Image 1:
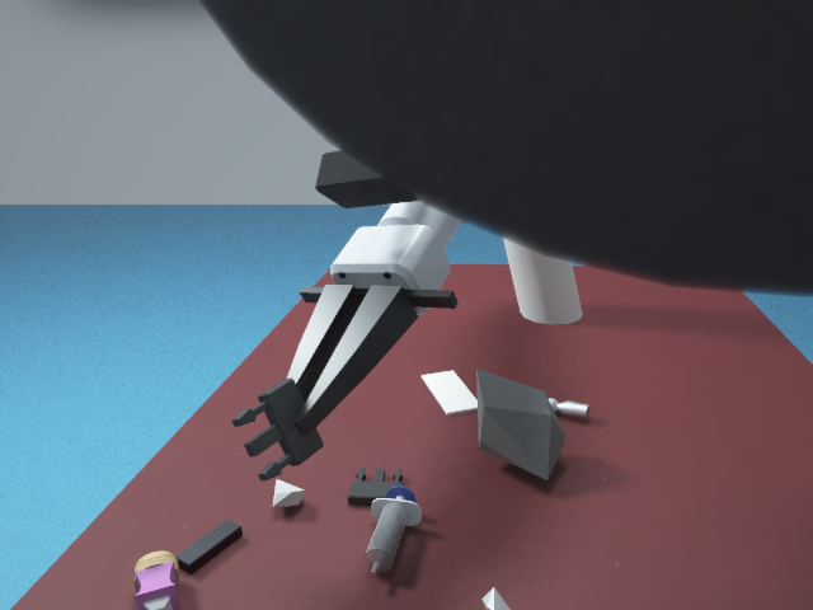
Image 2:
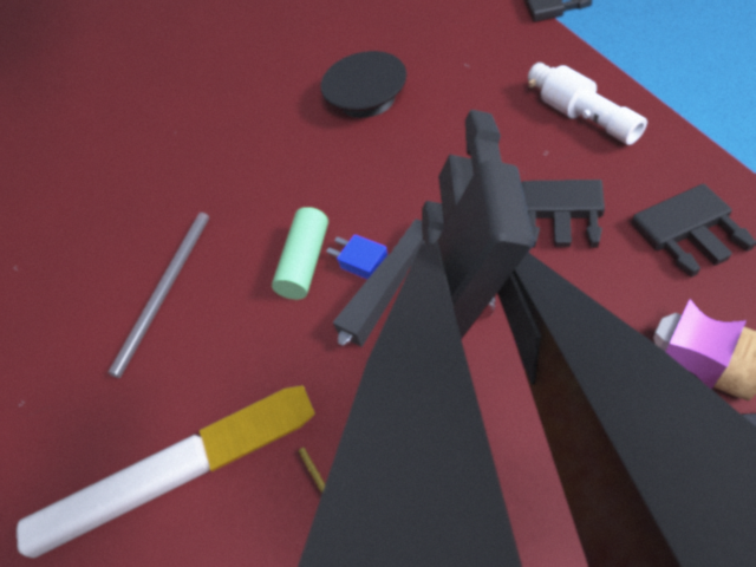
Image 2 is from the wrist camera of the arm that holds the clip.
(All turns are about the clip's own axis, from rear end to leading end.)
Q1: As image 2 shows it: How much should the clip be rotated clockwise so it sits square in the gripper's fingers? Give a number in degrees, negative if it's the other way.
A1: -17.4

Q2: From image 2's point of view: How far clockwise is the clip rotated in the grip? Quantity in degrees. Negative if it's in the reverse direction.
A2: 17.4

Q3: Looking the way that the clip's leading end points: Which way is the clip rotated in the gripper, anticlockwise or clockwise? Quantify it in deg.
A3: Clockwise, 17.4°
